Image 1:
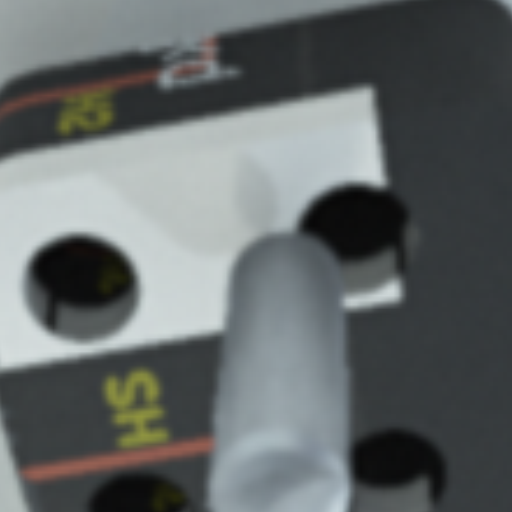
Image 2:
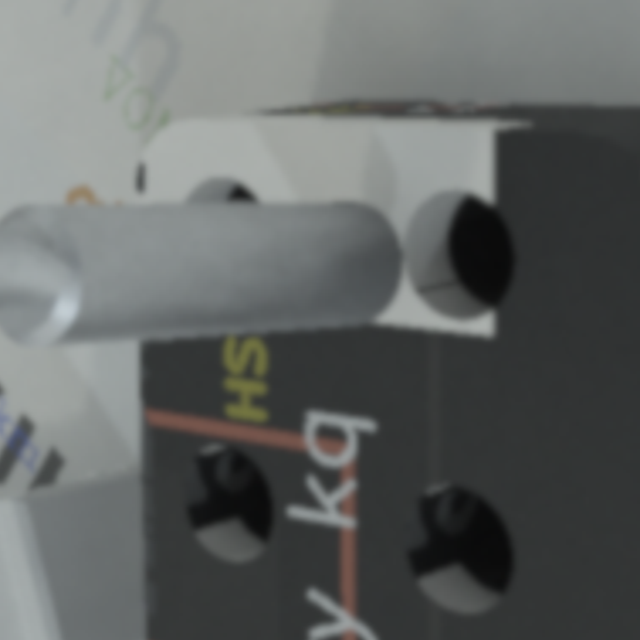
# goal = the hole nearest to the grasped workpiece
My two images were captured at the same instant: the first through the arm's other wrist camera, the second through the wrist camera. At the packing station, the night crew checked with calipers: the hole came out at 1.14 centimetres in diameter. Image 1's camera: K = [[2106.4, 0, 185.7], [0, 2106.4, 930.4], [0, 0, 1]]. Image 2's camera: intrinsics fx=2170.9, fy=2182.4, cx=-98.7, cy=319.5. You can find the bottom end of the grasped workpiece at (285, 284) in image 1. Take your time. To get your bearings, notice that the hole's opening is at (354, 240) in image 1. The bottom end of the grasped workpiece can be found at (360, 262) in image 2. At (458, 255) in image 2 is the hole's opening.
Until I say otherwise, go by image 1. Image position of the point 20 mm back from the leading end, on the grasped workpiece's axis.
(282, 378)
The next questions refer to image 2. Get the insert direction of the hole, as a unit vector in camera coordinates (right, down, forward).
[0.74, -0.14, 0.66]
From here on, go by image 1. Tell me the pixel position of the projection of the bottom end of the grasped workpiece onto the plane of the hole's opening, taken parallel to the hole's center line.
(284, 258)
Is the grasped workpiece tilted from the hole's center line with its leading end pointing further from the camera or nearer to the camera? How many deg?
Further, 5°
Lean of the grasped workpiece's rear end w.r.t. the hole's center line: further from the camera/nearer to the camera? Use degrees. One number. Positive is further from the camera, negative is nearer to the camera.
-5
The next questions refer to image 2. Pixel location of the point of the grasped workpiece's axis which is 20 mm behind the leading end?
(209, 268)
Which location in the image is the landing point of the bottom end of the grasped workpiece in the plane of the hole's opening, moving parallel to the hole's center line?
(393, 256)
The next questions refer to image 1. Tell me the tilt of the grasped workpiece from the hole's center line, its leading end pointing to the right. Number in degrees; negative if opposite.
1
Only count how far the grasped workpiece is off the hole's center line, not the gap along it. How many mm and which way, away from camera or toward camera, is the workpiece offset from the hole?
1.2 mm away from the camera.
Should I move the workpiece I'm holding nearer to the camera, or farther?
I should move it nearer.
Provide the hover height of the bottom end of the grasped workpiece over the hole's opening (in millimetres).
4.9 mm
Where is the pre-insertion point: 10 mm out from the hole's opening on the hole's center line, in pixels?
(358, 293)
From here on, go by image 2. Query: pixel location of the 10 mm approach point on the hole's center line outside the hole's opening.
(389, 270)
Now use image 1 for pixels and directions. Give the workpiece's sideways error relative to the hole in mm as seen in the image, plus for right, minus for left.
-6.5 mm
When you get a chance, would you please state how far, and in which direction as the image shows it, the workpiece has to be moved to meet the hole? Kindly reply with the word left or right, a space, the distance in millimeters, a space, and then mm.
right 6.5 mm
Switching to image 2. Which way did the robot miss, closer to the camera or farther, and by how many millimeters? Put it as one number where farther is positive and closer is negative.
+6.6 mm
